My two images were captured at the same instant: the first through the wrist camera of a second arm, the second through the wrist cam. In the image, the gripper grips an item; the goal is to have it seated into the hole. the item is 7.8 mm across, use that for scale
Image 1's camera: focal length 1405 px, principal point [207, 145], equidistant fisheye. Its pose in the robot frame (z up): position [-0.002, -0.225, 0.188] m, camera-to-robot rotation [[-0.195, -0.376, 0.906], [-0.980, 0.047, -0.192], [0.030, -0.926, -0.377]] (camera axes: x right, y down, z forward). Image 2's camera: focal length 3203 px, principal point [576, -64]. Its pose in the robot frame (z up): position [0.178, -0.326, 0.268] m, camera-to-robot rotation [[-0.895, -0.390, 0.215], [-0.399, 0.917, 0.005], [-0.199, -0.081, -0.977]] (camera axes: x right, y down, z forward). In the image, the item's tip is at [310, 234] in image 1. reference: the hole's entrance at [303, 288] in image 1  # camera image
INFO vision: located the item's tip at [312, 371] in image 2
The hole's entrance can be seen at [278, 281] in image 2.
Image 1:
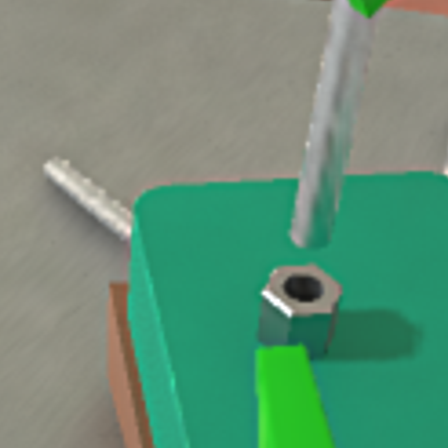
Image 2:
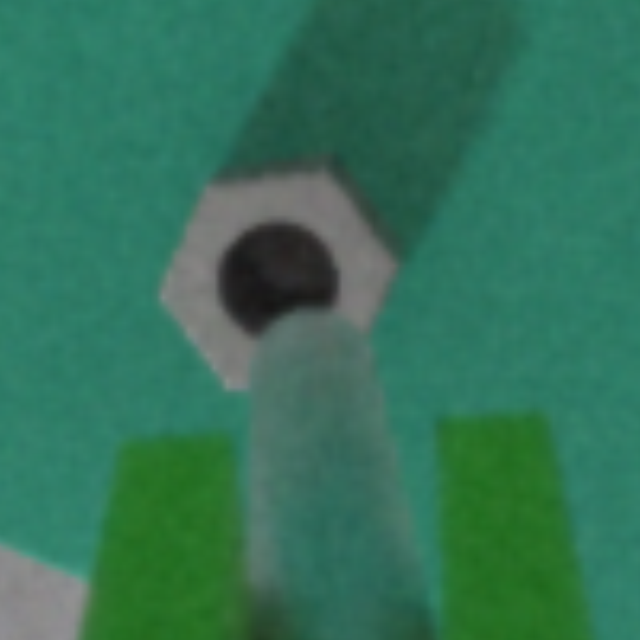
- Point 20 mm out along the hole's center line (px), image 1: [316, 209]
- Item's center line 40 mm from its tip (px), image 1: [345, 64]
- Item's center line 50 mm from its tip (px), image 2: [333, 560]
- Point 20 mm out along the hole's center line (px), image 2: [257, 322]
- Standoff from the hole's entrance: 18 mm
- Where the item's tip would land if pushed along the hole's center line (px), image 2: [326, 331]
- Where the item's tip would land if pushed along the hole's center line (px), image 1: [299, 303]

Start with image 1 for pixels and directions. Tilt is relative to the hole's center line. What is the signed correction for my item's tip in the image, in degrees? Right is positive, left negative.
1.8°

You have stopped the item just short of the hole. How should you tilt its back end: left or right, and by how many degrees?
Left, 1.8°

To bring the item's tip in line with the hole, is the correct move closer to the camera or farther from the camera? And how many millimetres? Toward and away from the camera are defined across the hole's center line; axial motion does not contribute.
Farther, 5 mm

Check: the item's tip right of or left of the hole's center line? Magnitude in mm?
0 mm

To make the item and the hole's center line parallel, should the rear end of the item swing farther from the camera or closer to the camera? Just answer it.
Farther

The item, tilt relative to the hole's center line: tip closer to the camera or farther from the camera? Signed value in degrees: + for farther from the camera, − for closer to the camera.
3.9

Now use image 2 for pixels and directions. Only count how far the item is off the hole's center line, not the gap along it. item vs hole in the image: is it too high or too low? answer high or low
low
